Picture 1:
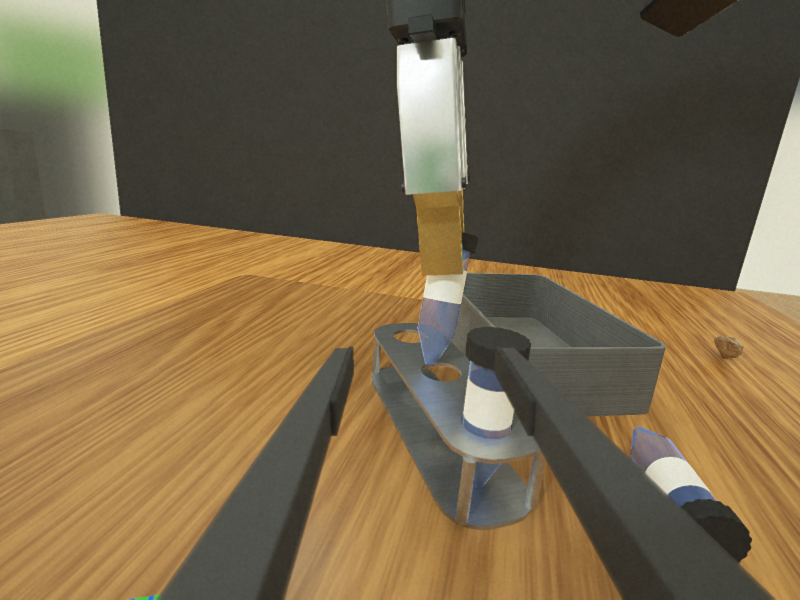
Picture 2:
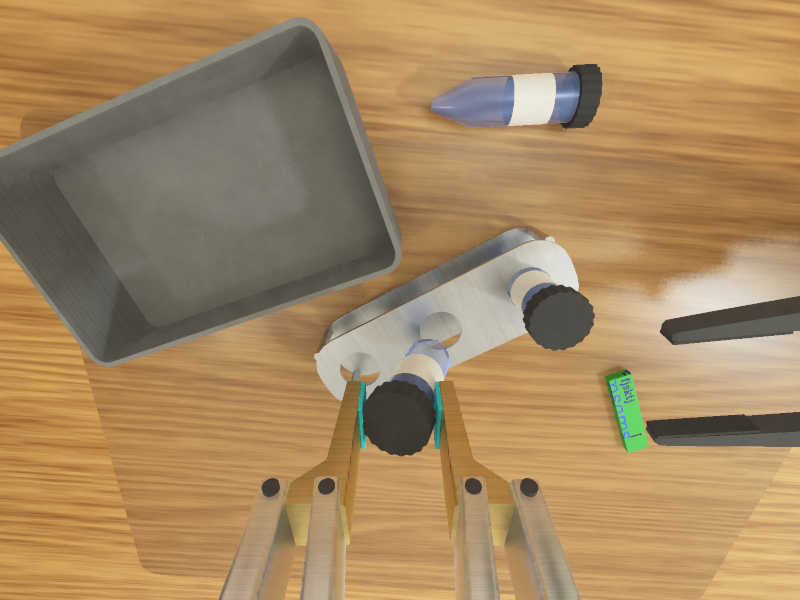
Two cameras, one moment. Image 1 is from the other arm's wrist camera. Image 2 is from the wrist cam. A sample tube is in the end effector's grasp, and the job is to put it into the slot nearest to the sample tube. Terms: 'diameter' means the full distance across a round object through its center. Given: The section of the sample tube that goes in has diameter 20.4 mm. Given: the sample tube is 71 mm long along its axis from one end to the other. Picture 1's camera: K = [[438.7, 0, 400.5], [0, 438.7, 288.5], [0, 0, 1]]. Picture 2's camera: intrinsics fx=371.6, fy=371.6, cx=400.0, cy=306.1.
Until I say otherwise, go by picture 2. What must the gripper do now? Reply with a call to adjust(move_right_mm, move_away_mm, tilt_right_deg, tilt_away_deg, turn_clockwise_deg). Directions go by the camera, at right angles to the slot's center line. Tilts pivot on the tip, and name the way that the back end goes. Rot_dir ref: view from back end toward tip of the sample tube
adjust(3.6, -5.9, 15, 7, 0)
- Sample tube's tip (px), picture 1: (429, 364)
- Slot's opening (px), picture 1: (441, 371)
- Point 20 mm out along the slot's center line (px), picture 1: (445, 336)
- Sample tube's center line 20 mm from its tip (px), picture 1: (436, 328)
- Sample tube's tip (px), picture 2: (436, 343)
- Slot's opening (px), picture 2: (440, 331)
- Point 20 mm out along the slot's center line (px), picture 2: (444, 349)
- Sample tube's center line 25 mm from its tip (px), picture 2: (425, 365)
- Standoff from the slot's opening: 1.7 mm
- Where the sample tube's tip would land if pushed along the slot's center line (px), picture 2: (435, 342)
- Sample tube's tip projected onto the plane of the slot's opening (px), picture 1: (429, 367)
